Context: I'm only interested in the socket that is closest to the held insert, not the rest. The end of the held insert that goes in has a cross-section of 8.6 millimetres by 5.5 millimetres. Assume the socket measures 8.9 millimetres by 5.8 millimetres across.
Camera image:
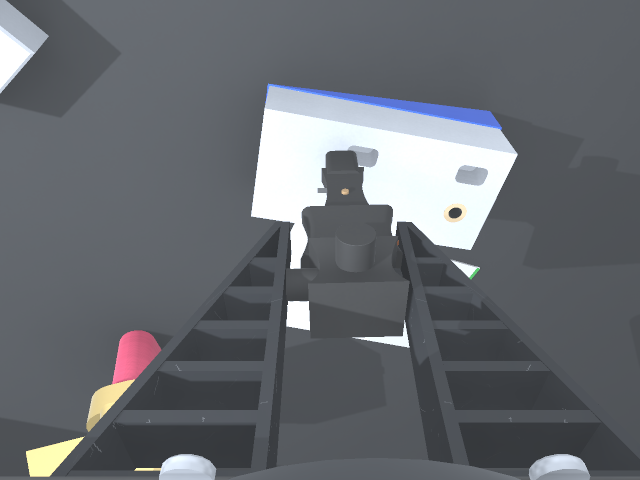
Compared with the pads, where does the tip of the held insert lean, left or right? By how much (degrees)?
left, 1°
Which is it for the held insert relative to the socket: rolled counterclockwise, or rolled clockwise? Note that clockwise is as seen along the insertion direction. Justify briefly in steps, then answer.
Across its tip, its midline runs from (326, 159) to (355, 158)
Matched to the socket, that would run from (326, 156) to (355, 161)
So it's rolled about 12° counterclockwise
=> counterclockwise
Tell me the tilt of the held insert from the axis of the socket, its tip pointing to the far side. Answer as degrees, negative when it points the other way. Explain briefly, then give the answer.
If it were straight, the held insert would be seen about 28° from end-on
It's seen about 27° from end-on
Its back end leans 28 - 27 = 1° to the near side, so its tip points to the far side
=> +1
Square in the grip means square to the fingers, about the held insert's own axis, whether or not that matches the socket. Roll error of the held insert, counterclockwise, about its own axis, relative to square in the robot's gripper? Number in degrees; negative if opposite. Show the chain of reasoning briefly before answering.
Across its tip, its midline runs from (326, 159) to (355, 158)
Square in the fingers, that would run from (326, 159) to (355, 159)
So it's rolled about 1° counterclockwise
=> +1
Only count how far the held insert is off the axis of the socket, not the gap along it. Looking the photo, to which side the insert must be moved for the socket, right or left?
Right
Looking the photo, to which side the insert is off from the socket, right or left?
Left
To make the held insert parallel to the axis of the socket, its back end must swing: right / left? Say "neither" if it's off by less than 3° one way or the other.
neither
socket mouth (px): (361, 156)
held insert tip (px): (340, 159)
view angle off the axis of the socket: 28°
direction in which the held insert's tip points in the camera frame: [-0.02, -0.61, 0.79]
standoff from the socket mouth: 0.9 mm
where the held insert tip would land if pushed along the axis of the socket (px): (340, 157)
